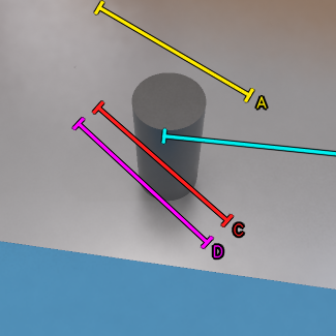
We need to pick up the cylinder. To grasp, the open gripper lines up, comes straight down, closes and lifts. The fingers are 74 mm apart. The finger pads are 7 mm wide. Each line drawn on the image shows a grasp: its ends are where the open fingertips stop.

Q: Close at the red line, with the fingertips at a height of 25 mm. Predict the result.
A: It's held firmly, and lifts cleanly.
